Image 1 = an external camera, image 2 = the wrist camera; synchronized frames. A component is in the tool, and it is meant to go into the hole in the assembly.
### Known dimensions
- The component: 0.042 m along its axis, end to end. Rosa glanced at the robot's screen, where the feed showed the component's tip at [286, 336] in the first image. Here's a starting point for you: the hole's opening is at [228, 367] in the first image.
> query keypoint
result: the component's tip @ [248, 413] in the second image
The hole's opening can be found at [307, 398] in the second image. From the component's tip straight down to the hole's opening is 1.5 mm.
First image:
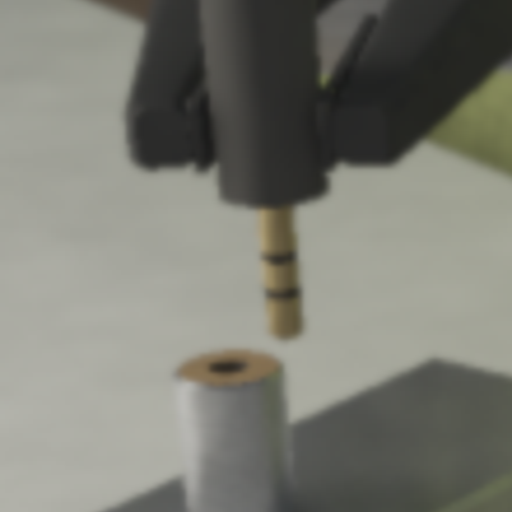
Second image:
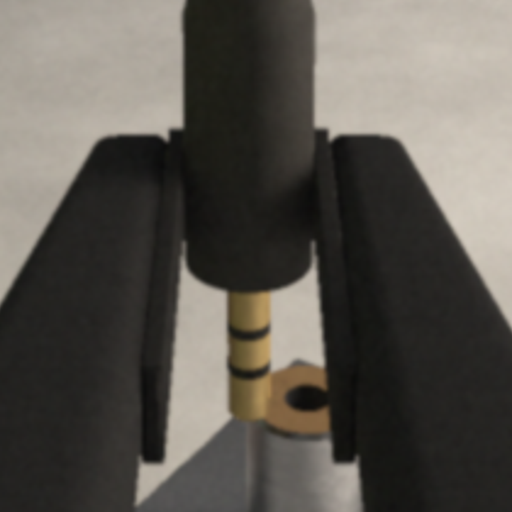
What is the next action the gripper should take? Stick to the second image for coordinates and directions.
Move the component 5 mm right and 4 mm away from the camera. Then slide it straight in.
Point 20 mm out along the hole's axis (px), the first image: [207, 157]
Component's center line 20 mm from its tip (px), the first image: [268, 128]
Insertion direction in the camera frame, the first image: [0.03, 0.88, 0.47]
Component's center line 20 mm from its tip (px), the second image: [248, 190]
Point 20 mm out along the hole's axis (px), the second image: [309, 183]
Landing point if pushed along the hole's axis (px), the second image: [248, 429]
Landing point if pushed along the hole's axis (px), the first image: [288, 351]
